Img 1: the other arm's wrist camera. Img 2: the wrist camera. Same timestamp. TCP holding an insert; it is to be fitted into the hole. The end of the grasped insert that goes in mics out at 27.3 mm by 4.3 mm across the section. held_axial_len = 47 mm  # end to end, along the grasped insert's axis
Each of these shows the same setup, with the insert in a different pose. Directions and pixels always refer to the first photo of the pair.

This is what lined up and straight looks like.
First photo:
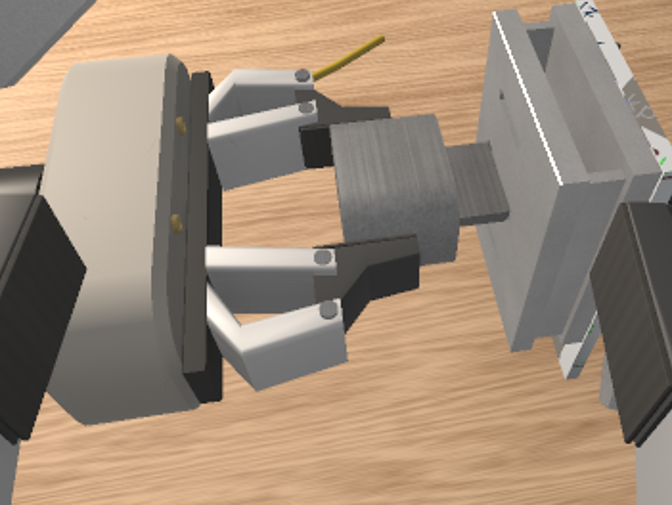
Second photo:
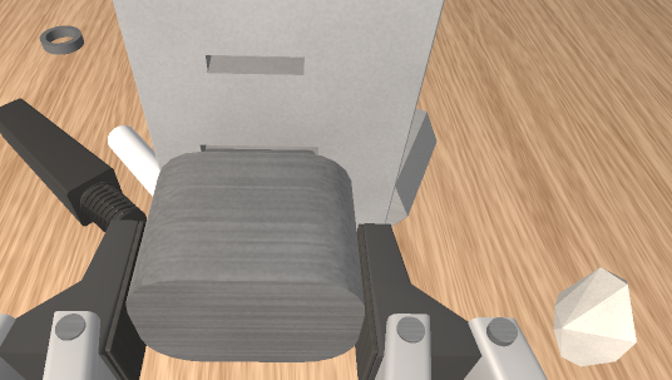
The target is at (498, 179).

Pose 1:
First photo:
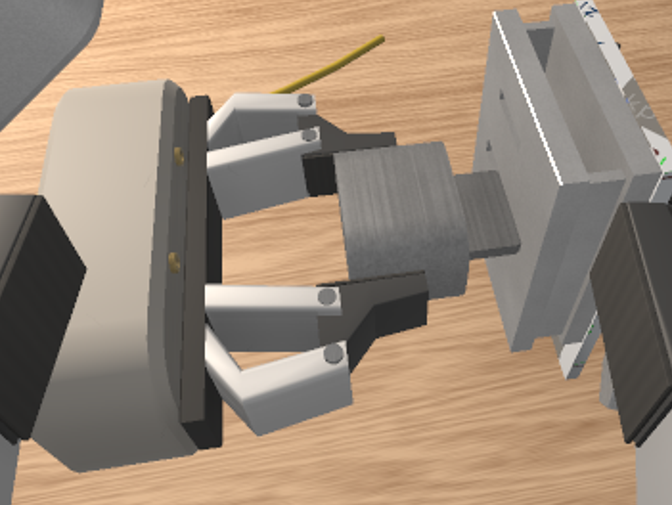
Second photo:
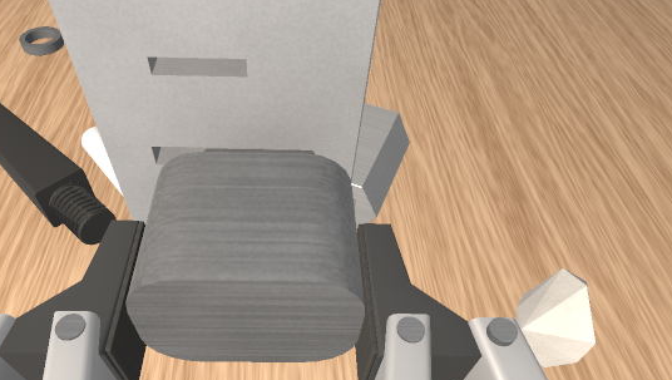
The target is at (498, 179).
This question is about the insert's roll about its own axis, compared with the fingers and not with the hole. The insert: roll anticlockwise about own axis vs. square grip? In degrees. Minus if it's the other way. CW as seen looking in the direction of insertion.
0
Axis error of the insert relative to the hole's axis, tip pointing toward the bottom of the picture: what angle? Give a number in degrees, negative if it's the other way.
0
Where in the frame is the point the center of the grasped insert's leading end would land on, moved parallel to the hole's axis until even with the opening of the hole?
(509, 210)
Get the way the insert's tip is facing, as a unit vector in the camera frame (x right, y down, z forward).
[0.99, -0.12, 0.10]
